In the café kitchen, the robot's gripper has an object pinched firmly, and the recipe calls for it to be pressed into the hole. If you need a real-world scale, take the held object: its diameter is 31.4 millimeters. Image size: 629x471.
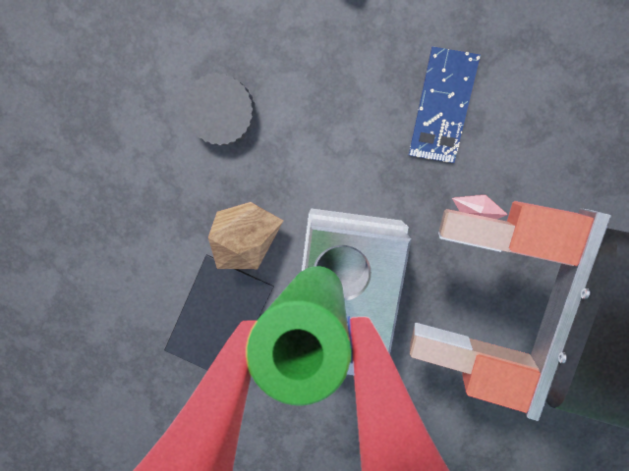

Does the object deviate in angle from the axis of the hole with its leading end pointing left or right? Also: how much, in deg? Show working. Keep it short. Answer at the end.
Leading end at [316, 292]
50 mm back along its center line: [311, 309]
If it were straight, that would be at [312, 329]
The difference has a component of 1.4 px left
At about 2.14 px/mm, that's 1.4 / 2.14 = 0.7 mm
Its rear end leans asin(0.7 / 50) = 1° that way, so its leading end points right
So: 1 degree right
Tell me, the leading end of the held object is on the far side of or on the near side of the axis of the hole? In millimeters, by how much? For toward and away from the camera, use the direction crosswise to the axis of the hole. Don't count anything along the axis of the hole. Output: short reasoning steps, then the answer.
Leading end at [316, 292], hole at [342, 273]
Gap along the axis ≈ 4.3 mm
Pushed straight in, it lands at [317, 290]
Its miss has a component of 17.4 px to the far side
Scale that way ≈ 1.58 px/mm
Offset = 17.4 / 1.58 = 11.0 mm
So: 11.0 mm to the far side
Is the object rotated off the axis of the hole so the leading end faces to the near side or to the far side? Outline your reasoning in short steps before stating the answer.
If it were straight, the object would be seen about 20° from end-on
It's seen about 9° from end-on
Its rear end leans 20 - 9 = 11° to the near side, so its leading end points to the far side
So: far side
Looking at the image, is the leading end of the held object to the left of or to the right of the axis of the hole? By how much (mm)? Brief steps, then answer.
Leading end at [316, 292], hole at [342, 273]
Gap along the axis ≈ 4.3 mm
Pushed straight in, it lands at [317, 290]
Its miss has a component of 24.5 px left
Scale that way ≈ 1.66 px/mm
Offset = 24.5 / 1.66 = 14.8 mm
So: 14.8 mm left
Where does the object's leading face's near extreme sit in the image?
[317, 266]
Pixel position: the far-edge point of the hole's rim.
[341, 298]
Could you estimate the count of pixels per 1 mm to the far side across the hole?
1.6
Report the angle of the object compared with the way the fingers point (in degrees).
25
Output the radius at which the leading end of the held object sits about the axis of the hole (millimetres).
18.4
